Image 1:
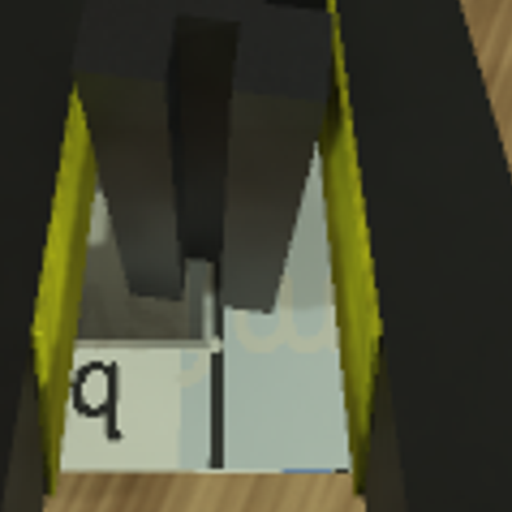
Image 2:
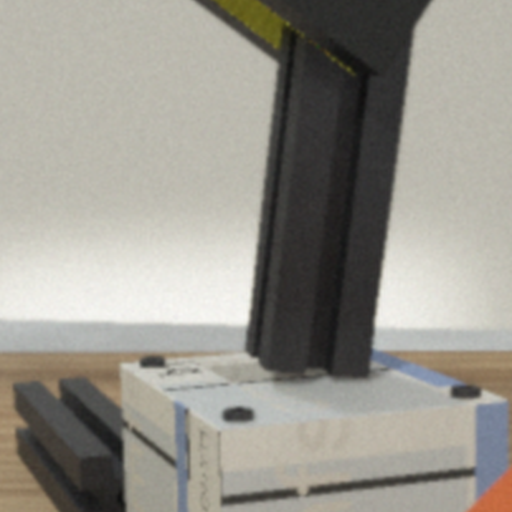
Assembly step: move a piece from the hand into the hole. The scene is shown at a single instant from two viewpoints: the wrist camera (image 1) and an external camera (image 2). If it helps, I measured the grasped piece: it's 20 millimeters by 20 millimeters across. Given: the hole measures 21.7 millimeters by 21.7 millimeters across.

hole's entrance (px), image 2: [268, 367]
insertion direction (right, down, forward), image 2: [0.04, 0.98, 0.17]
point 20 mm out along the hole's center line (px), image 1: [114, 242]
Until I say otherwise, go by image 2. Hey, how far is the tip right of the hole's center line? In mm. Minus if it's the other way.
7.2
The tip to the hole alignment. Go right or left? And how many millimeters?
left, 7.2 mm
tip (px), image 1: [210, 228]
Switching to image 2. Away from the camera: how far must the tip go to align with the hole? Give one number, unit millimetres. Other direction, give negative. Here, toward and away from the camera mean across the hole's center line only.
9.7
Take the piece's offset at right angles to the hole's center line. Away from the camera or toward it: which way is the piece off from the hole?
toward
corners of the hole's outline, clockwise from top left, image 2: [201, 362], [298, 353], [339, 371], [235, 381]
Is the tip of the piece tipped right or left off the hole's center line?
left
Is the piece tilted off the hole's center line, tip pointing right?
no
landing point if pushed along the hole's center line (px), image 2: [304, 375]
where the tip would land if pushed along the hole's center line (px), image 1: [211, 230]
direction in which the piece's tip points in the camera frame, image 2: [-0.10, 0.98, 0.17]
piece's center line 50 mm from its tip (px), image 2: [336, 109]
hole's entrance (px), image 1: [130, 255]
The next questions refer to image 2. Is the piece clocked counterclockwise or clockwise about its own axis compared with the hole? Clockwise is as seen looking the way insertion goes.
clockwise
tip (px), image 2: [304, 364]
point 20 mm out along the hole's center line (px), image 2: [266, 269]
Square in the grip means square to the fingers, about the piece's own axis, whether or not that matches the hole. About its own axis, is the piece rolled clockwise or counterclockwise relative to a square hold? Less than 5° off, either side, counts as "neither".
clockwise
